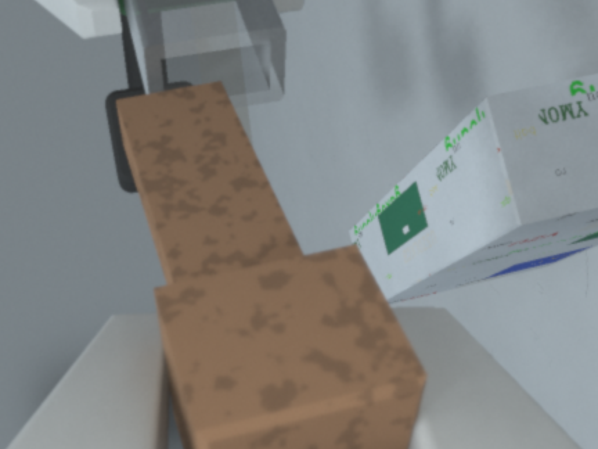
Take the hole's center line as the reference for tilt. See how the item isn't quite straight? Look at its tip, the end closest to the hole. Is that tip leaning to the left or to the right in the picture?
Left
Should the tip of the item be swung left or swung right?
It should be swung right.
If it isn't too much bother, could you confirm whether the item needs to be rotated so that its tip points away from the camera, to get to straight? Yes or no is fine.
No
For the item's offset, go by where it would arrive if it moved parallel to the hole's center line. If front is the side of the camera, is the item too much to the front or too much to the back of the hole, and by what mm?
Too much to the back, 2.4 mm.
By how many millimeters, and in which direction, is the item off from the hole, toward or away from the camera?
2.4 mm away from the camera
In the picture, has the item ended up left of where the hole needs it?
Yes
